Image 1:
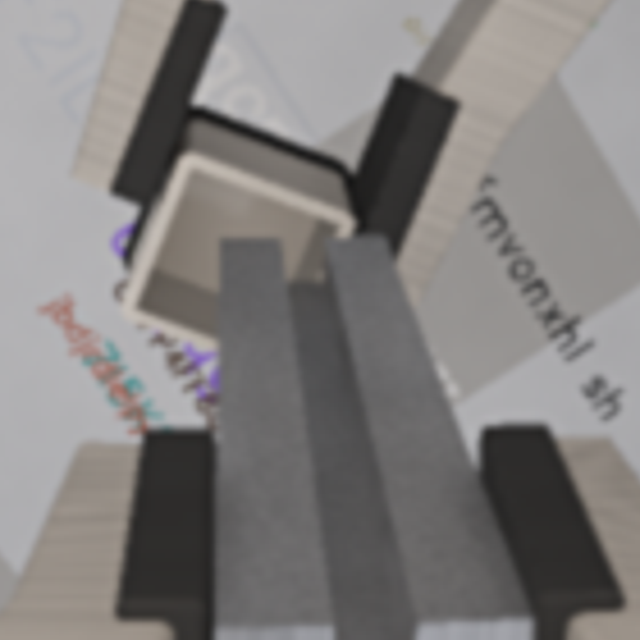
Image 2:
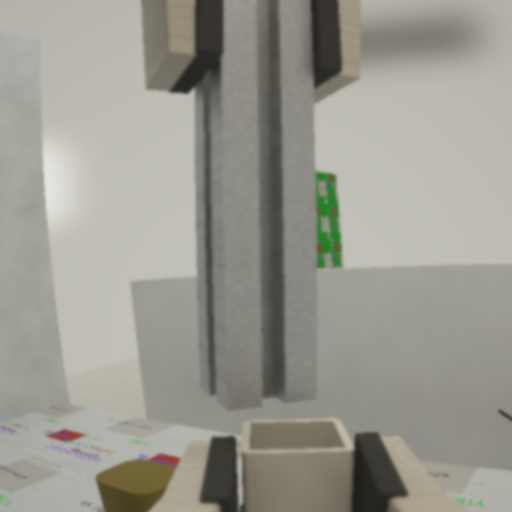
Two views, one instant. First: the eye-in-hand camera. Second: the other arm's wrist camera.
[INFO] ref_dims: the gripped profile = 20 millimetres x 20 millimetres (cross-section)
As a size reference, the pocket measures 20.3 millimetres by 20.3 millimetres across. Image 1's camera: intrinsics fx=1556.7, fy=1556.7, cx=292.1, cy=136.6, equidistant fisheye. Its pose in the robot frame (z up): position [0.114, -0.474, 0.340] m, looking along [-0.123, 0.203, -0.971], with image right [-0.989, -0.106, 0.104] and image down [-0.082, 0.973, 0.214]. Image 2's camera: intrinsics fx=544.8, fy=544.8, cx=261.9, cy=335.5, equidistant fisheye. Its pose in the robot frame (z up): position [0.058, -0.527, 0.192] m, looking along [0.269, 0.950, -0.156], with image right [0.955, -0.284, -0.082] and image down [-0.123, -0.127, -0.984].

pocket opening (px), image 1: (236, 267)
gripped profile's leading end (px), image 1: (301, 316)
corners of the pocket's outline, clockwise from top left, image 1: (191, 166), (340, 224), (280, 364), (133, 309)
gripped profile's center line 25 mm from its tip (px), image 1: (312, 386)
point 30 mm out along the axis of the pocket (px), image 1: (236, 348)
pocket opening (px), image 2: (294, 434)
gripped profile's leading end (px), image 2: (256, 393)
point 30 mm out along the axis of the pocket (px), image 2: (294, 301)
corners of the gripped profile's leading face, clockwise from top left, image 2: (200, 388), (278, 379), (317, 399), (228, 411)
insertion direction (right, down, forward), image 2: [0.02, 0.99, 0.13]
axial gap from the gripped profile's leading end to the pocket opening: 10 mm
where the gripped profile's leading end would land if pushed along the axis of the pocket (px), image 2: (256, 435)
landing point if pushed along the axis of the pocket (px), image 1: (298, 291)

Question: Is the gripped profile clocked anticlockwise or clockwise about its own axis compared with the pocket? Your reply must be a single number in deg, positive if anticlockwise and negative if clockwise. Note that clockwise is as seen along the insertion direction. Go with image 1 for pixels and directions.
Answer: 22

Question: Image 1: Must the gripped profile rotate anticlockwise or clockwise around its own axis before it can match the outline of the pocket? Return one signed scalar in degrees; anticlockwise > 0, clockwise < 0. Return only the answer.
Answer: -22

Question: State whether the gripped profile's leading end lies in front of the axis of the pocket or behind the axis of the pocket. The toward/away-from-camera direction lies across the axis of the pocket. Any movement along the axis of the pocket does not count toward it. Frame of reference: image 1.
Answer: behind

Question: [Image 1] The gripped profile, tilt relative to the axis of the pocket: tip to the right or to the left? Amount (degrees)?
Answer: 1 degree left

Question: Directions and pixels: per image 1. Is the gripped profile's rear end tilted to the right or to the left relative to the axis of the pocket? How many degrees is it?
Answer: 1 degree right

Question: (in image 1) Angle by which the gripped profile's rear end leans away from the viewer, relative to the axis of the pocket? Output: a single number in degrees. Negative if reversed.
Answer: -1

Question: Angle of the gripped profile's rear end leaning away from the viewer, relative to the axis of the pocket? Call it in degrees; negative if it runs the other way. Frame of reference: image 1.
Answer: -1

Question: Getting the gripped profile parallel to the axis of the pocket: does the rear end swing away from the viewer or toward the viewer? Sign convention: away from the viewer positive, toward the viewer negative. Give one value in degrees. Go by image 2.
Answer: 1

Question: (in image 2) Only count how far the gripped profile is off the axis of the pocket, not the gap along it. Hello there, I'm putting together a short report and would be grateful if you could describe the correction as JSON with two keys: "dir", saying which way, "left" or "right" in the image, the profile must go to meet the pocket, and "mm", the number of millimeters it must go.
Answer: {"dir": "right", "mm": 9}

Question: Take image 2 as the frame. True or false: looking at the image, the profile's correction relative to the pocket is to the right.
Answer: True
